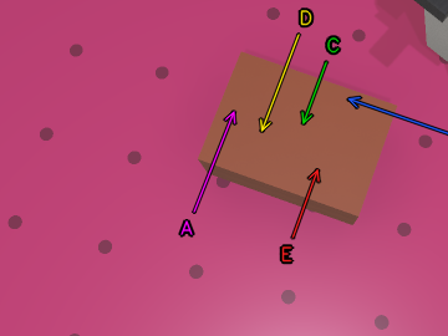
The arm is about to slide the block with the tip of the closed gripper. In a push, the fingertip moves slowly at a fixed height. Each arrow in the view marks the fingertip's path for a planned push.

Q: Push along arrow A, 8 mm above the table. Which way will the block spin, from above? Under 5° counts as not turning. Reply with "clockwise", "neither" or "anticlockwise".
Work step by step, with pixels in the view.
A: The push goes from (194, 212) to (233, 112).
In the view, it goes mostly up.
The center of mass is at (298, 141).
The push's line passes left of the center of mass.
Pushing up, left of the center of mass, turns it clockwise.
Answer: clockwise
